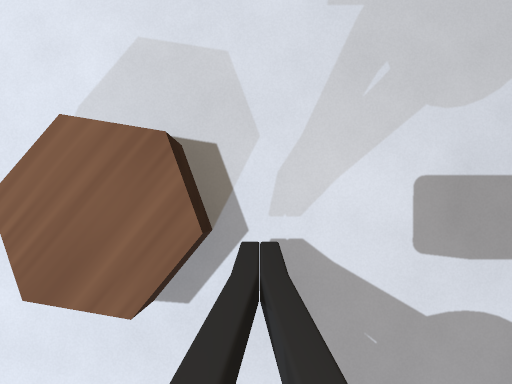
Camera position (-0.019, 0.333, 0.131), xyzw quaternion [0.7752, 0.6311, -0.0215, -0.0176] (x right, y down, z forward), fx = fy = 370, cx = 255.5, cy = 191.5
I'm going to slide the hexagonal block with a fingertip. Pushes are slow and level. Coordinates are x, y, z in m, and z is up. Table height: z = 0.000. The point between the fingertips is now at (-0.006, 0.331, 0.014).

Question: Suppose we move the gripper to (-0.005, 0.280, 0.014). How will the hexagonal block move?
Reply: It slides, and turns clockwise by about 30° (seen from above).
